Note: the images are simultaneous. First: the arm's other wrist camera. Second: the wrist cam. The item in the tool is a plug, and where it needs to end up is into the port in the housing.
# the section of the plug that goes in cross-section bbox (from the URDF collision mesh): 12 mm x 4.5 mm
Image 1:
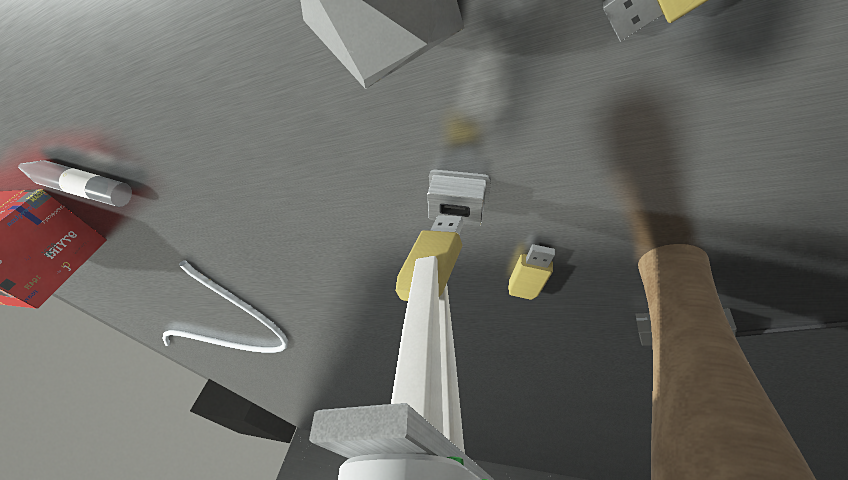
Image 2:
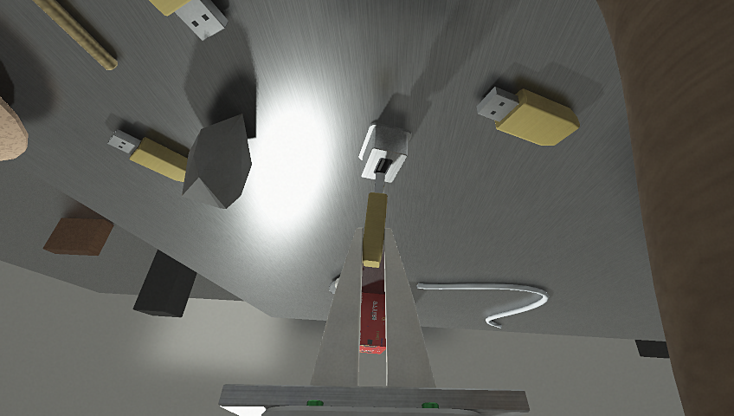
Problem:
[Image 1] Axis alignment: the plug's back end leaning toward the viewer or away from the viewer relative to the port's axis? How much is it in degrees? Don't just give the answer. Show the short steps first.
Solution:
If it were straight, the plug would be seen about 47° from end-on
It's seen about 49° from end-on
Its back end leans 49 - 47 = 2° away from the viewer, so its tip points toward the viewer
Answer: 2° away
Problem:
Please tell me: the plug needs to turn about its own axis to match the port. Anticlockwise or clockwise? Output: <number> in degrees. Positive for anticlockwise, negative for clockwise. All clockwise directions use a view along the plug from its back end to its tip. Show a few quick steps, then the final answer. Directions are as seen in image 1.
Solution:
Across its tip, its midline runs from (439, 218) to (463, 219)
Matched to the port, that would run from (438, 216) to (463, 222)
So it's rolled about 15° anticlockwise
Answer: -15
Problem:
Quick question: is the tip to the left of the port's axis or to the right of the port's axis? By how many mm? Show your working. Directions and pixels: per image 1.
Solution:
Tip at (450, 219), port at (454, 210)
Gap along the axis ≈ 6.7 mm
Pushed straight in, it lands at (453, 209)
Its miss has a component of 1.4 px to the left
Scale that way ≈ 2.15 px/mm
Offset = 1.4 / 2.15 = 0.7 mm
Answer: 0.7 mm left
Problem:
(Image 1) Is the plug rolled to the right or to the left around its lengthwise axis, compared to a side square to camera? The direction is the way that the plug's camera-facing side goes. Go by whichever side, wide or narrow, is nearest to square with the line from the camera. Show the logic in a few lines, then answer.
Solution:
Across its tip, its midline runs from (439, 218) to (463, 219)
Square to the camera, that would run from (438, 213) to (462, 224)
So it's rolled about 32° to the left
Answer: left
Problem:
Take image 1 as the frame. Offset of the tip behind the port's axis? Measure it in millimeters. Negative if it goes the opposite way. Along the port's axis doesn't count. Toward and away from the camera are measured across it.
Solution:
-0.6
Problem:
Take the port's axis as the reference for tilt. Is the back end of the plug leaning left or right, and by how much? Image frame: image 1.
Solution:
Left, 9°
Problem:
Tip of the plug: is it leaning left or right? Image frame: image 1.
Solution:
Right.
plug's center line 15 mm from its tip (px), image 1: (439, 242)
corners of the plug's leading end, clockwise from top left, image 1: (437, 215), (462, 216), (464, 223), (440, 222)
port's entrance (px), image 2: (382, 166)
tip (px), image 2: (380, 177)
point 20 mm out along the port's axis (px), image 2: (381, 200)
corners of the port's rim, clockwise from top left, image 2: (381, 158), (391, 160), (384, 174), (374, 172)
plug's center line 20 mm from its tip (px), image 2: (376, 215)
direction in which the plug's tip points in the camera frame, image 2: [0.11, -0.93, 0.35]
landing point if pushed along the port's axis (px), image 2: (381, 167)
